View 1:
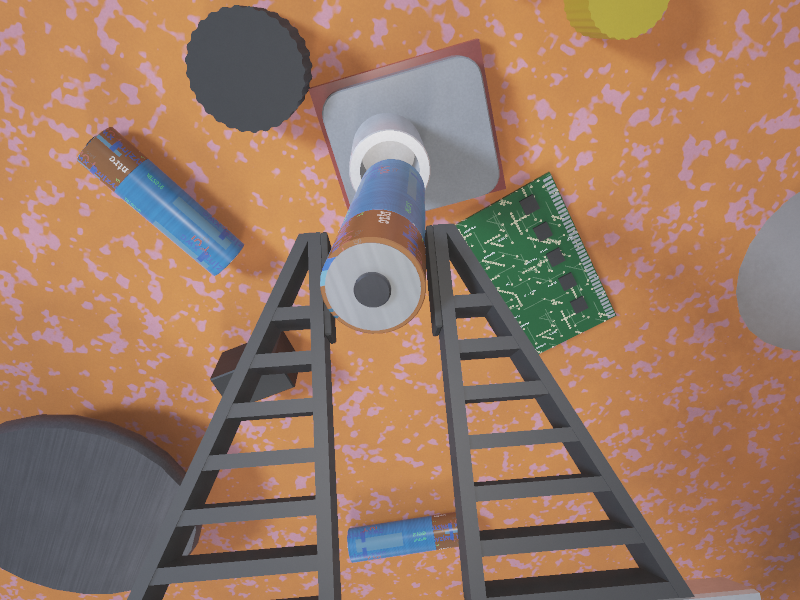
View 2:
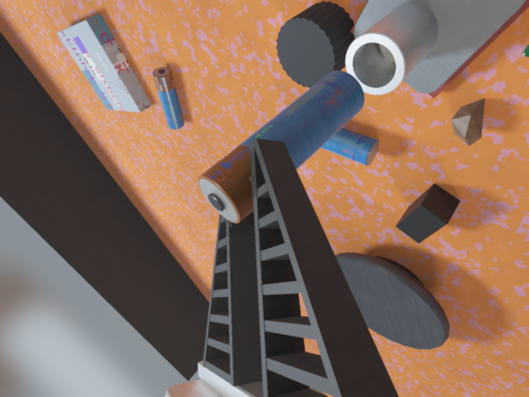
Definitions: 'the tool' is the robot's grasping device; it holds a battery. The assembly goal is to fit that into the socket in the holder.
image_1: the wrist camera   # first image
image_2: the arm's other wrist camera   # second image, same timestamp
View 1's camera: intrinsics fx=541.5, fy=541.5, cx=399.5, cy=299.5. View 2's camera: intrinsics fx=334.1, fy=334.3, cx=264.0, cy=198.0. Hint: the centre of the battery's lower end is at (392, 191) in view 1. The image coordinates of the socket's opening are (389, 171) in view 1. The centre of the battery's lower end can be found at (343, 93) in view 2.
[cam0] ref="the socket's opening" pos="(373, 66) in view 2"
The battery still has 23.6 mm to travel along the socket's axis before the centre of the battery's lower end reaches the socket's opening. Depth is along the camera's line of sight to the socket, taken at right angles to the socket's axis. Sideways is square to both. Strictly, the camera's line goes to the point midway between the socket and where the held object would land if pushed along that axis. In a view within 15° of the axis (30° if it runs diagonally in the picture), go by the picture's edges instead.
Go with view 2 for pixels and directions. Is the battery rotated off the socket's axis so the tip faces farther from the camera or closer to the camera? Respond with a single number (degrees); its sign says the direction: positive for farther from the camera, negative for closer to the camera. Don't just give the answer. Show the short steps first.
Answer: Tip at (343, 93)
50 mm back along its center line: (252, 171)
If it were straight, that would be at (260, 170)
The difference has a component of 6.6 px farther from the camera
At about 1.62 px/mm, that's 6.6 / 1.62 = 4.1 mm
Its back end leans asin(4.1 / 50) = 5° that way, so its tip points closer to the camera
Answer: -5
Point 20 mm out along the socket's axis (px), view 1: (391, 188)
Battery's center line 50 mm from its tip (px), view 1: (379, 256)
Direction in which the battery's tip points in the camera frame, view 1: [0.04, -0.43, 0.90]
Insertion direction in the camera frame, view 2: [0.62, -0.62, 0.47]
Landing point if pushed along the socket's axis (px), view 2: (373, 65)
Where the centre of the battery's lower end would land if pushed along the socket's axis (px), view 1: (389, 171)
